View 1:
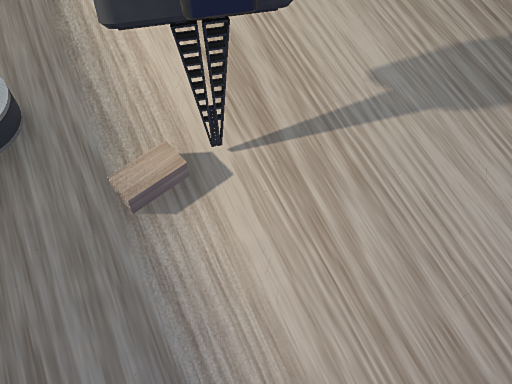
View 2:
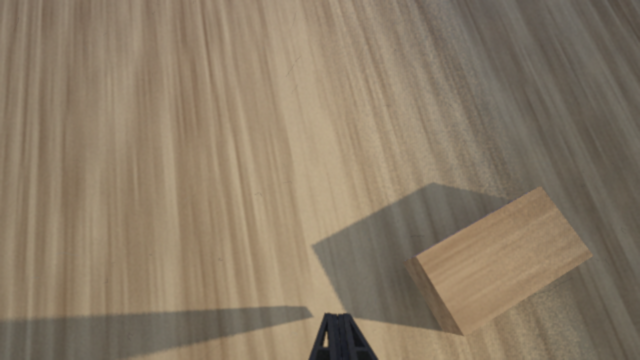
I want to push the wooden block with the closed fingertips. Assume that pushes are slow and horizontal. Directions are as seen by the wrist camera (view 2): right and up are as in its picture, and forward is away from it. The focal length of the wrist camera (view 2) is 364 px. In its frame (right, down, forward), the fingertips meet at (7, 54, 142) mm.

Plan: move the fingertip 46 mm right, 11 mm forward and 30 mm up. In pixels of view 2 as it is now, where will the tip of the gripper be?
(444, 237)

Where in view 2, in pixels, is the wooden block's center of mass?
(491, 259)

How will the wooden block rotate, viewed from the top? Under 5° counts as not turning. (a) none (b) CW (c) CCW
b
